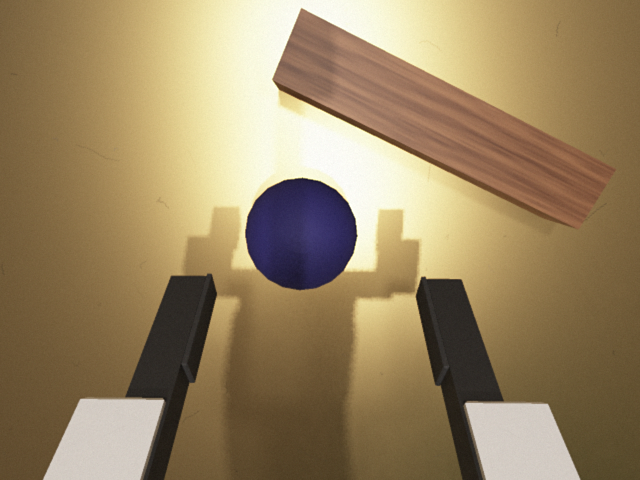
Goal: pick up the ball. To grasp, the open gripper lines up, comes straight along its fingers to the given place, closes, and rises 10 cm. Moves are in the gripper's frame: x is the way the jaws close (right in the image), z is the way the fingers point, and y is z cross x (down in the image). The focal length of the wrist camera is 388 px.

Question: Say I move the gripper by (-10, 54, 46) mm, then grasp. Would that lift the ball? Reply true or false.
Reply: false
